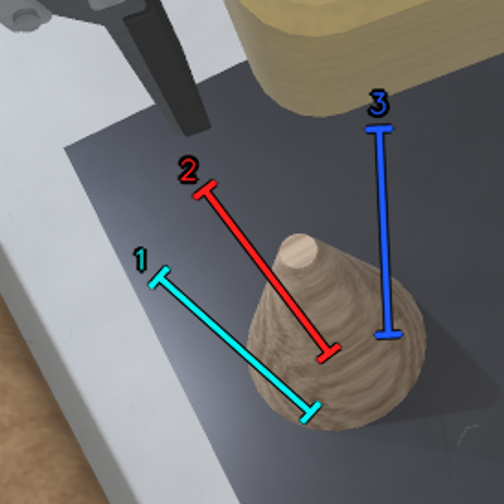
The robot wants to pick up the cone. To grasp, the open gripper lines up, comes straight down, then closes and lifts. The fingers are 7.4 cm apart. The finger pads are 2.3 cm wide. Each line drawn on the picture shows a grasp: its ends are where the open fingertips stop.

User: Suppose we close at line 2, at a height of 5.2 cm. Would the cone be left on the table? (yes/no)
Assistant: no
